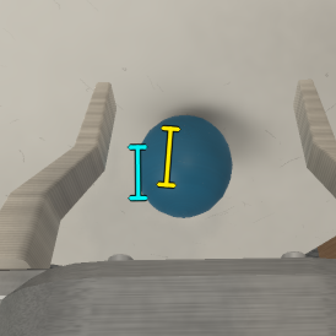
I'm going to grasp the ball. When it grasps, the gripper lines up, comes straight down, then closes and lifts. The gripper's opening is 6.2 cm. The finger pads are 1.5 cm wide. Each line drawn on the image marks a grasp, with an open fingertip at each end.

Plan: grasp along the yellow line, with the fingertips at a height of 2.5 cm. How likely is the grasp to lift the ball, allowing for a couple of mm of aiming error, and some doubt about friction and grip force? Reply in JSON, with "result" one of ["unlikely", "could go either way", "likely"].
{"result": "likely"}
